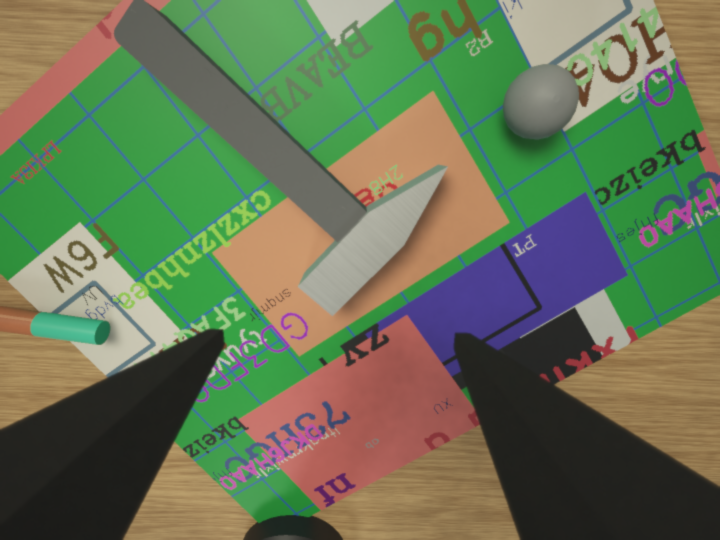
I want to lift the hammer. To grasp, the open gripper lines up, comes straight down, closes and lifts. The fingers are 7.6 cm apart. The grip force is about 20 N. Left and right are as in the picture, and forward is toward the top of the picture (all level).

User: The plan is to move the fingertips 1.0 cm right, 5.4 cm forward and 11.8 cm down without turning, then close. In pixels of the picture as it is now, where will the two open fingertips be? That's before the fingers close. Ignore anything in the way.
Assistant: [301, 157] and [431, 159]

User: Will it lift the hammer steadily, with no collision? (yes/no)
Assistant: no

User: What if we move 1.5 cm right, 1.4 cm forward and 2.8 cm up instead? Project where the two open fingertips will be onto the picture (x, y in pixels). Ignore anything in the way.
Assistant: [239, 339] and [544, 344]

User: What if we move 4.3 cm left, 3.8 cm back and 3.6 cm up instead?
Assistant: [32, 524] and [314, 528]

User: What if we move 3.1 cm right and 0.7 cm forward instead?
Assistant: [317, 316] and [550, 319]
